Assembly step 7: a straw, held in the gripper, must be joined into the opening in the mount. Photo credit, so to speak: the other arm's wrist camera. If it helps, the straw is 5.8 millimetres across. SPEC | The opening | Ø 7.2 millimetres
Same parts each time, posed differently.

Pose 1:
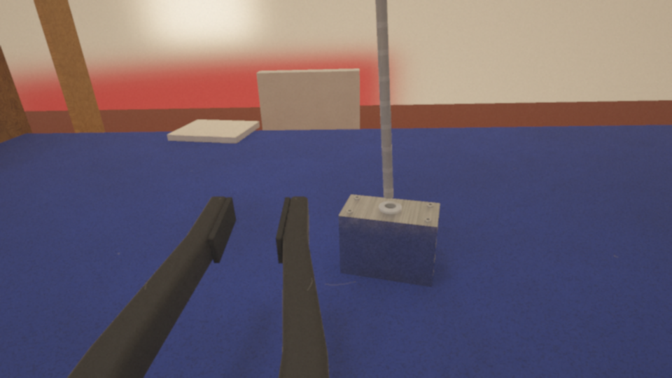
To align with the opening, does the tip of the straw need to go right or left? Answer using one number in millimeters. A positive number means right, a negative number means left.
1.2

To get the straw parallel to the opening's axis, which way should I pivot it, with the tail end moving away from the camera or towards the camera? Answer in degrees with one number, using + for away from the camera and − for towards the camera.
2

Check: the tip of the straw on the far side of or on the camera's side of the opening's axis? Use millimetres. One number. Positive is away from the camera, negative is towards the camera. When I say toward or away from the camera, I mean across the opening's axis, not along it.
0.1

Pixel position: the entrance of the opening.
(390, 205)

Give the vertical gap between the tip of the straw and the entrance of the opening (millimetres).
6.1 mm

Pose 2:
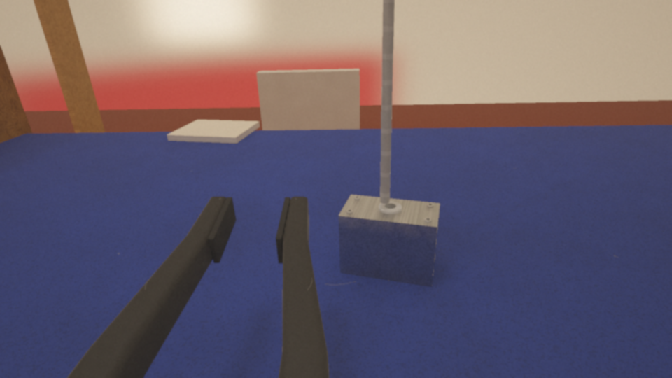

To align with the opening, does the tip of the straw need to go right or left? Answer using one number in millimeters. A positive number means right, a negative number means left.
3.4

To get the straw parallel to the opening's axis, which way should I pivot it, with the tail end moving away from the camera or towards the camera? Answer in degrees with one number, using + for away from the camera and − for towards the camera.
0

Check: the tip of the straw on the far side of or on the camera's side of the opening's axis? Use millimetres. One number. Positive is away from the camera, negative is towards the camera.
-1.8

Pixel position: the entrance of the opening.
(390, 205)

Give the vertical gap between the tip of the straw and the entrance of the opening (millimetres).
3.7 mm
